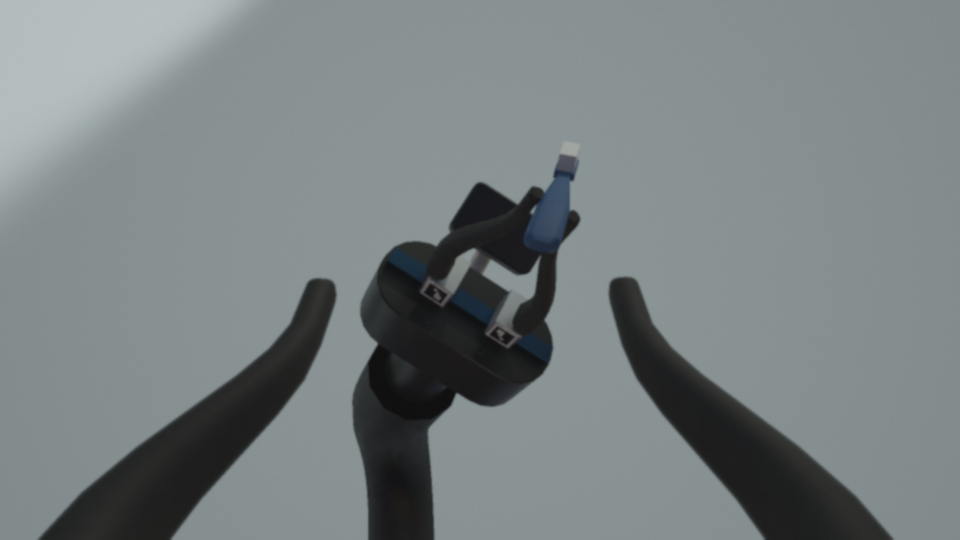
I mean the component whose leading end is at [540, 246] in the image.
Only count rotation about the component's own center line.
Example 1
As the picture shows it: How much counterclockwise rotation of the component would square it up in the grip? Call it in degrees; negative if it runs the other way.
-24

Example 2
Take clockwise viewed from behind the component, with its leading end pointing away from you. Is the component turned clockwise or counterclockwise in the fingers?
Clockwise

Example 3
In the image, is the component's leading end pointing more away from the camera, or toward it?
Toward

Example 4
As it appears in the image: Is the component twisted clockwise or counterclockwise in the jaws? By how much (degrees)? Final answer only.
24° counterclockwise
